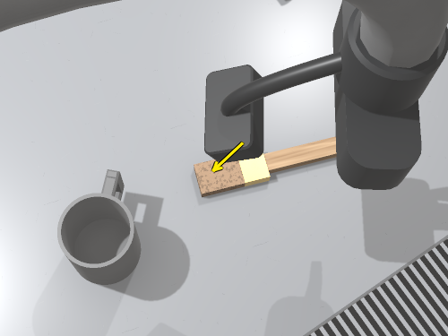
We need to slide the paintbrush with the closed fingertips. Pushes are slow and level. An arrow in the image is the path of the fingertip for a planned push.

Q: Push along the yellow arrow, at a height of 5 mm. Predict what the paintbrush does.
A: It slides, and turns counterclockwise by about 10° (seen from above).
